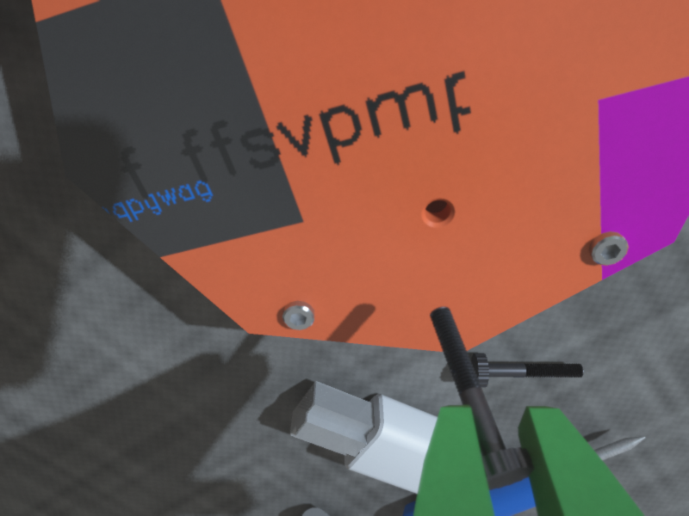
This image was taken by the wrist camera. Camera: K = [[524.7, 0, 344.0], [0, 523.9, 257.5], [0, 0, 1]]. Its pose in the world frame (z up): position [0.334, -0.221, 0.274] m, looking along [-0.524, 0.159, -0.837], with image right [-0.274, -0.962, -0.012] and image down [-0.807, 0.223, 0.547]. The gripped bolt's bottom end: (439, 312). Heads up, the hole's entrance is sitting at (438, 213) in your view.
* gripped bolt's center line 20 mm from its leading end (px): (495, 457)
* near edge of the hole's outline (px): (435, 202)
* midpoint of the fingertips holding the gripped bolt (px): (494, 416)
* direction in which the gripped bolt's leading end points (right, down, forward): [-0.20, -0.76, 0.62]
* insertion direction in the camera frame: [0.01, -0.55, 0.84]
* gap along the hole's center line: 1.04 cm
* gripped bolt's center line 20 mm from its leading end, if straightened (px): (466, 433)
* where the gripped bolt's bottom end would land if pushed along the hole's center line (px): (430, 269)
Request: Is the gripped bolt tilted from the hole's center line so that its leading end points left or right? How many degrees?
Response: left, 6.8 degrees
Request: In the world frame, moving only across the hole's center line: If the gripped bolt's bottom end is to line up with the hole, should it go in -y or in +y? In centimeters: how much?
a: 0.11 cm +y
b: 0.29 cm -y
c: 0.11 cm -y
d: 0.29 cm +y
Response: b
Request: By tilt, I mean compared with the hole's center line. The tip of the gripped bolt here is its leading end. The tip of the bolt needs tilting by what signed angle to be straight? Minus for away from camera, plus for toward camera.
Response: -20.5°
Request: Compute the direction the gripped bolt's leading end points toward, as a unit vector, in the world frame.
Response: [0.34, 0.13, -0.93]
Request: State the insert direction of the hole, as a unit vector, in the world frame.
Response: [0.00, 0.00, -1.00]
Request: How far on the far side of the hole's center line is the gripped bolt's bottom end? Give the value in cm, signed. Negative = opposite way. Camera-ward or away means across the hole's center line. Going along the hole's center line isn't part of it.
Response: +0.92
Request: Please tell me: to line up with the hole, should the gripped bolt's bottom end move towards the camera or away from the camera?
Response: towards
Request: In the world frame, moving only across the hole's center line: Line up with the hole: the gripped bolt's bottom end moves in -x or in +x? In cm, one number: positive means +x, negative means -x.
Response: +0.93
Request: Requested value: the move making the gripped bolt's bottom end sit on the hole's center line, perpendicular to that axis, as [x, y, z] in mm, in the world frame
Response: [9.3, -2.9, 0.0]
